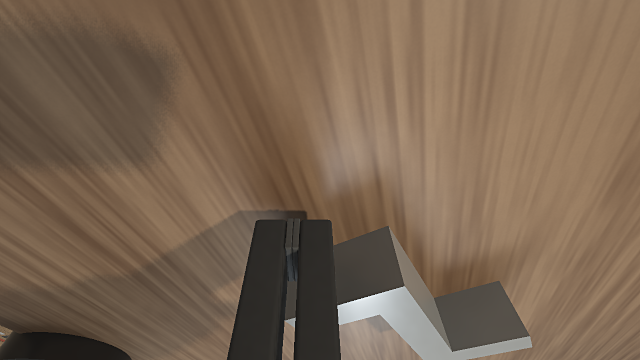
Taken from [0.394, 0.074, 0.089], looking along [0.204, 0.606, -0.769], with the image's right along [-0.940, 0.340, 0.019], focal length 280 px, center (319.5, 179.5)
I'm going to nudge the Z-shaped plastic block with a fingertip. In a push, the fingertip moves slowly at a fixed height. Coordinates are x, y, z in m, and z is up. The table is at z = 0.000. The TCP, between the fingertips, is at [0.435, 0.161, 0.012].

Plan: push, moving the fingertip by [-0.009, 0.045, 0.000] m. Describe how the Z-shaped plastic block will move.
It slides, and turns counterclockwise by about 10° (seen from above).

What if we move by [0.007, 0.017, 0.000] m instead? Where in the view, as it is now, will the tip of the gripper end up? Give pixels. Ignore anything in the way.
[295, 260]

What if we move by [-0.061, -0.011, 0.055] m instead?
[530, 343]

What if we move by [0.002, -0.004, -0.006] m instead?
[287, 220]

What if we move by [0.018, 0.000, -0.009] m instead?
[260, 229]
